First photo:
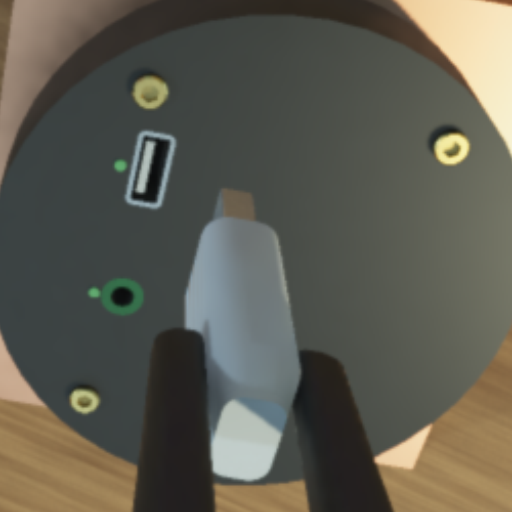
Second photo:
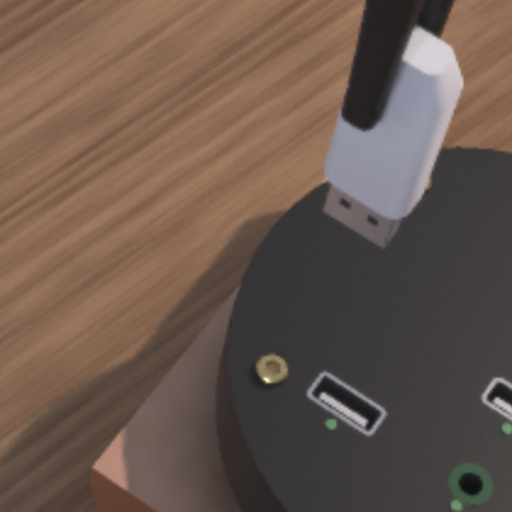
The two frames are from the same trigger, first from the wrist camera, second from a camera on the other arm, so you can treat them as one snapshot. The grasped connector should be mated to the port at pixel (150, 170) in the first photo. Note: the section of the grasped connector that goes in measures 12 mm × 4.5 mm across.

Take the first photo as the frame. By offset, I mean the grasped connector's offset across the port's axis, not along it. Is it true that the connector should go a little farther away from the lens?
Yes
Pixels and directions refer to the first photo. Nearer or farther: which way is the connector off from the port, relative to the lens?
Nearer
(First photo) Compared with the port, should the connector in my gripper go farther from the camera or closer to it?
It should go farther from the camera.
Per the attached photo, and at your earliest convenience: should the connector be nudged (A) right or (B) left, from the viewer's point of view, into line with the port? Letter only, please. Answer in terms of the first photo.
B
